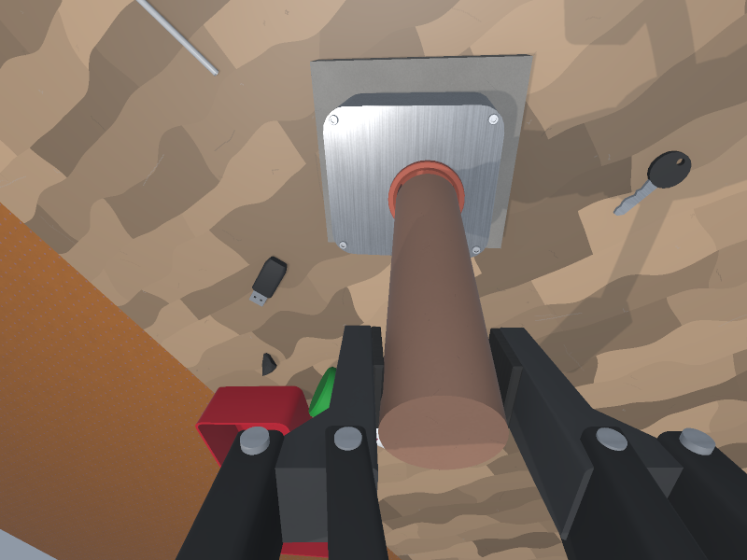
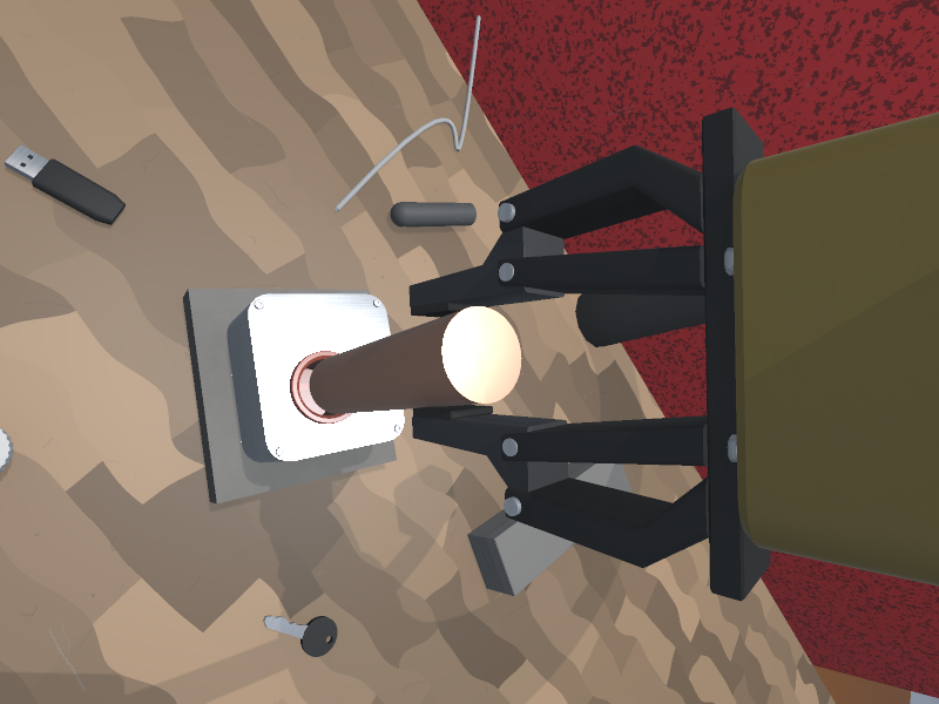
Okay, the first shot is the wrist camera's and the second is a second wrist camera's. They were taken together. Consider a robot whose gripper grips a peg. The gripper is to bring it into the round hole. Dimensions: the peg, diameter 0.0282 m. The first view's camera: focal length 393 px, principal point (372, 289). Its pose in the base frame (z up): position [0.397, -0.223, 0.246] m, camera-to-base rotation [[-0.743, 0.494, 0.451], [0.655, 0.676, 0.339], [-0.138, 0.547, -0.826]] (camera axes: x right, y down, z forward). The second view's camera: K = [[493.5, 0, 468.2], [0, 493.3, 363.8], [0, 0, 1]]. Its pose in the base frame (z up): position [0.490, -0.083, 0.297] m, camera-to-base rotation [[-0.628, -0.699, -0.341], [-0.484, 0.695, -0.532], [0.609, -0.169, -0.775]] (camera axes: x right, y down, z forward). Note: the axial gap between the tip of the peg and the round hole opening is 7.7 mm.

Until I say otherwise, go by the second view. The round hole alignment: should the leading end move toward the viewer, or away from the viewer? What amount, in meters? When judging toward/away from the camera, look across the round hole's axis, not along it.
toward, 0.002 m
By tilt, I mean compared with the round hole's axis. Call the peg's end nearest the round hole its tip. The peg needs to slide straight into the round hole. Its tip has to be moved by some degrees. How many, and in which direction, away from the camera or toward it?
4 degrees, toward the camera.
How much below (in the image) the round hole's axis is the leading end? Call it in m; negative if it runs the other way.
0.001
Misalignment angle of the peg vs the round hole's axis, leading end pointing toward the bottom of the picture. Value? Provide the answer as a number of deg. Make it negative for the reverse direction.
-2
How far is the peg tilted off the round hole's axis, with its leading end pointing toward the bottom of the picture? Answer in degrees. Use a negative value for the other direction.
-2
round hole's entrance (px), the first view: (425, 200)
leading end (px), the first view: (426, 203)
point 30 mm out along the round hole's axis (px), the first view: (424, 226)
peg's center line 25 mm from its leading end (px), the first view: (428, 229)
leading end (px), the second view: (338, 384)
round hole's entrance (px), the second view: (329, 386)
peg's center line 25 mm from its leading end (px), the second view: (358, 380)
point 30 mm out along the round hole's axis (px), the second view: (355, 377)
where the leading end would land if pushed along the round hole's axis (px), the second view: (332, 386)
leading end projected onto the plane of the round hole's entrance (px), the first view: (426, 197)
